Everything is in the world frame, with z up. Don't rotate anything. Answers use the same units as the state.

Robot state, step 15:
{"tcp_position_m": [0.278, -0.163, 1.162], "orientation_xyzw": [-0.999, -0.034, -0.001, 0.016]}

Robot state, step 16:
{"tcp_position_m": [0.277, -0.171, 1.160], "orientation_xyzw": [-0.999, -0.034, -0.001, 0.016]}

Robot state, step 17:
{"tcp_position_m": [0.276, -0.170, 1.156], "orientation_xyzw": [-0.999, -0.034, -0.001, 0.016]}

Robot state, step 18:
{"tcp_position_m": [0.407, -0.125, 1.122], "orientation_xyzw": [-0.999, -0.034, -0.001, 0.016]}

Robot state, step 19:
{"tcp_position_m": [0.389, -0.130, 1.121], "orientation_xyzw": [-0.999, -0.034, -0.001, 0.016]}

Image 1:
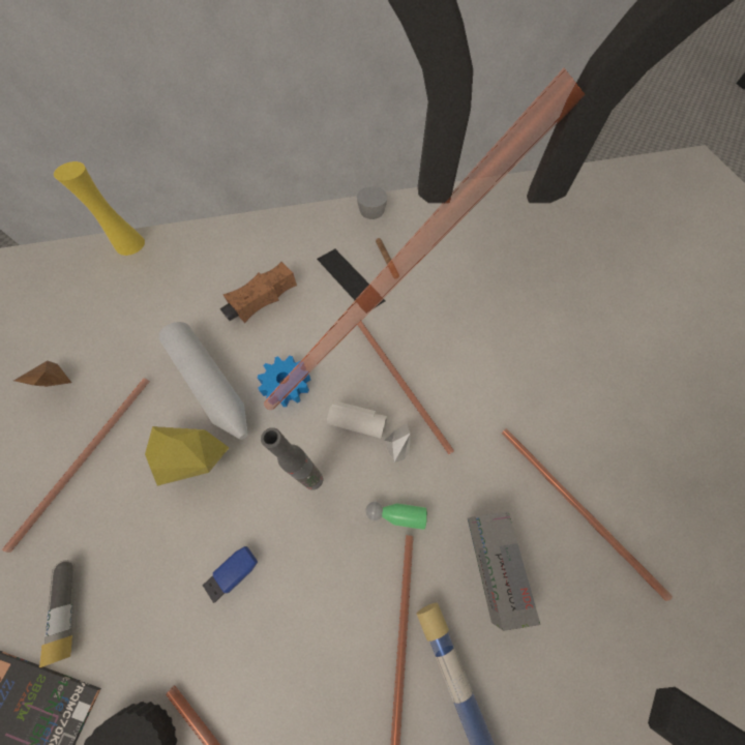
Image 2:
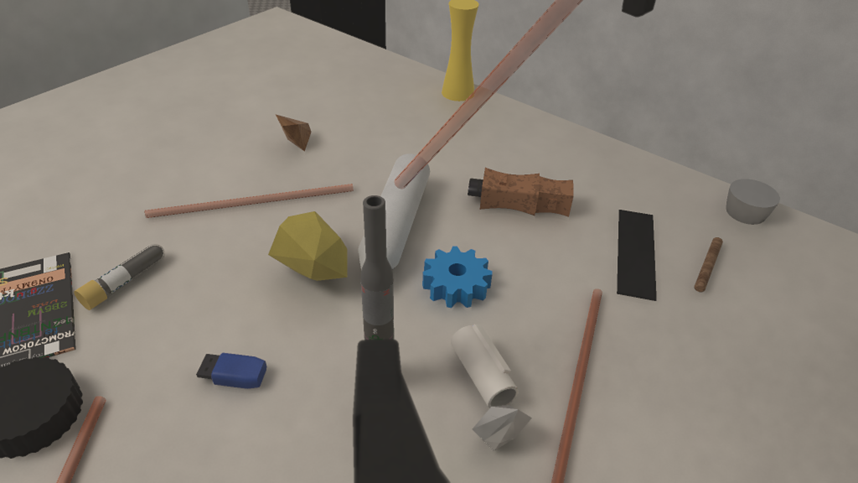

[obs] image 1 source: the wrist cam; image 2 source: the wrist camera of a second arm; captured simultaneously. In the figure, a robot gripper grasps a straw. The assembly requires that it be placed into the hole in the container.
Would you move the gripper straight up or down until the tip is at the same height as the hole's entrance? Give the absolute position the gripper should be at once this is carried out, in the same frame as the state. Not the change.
[0.389, -0.130, 1.119]

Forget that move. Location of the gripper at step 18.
[0.407, -0.125, 1.122]

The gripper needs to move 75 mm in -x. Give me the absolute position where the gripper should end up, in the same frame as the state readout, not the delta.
[0.314, -0.130, 1.121]
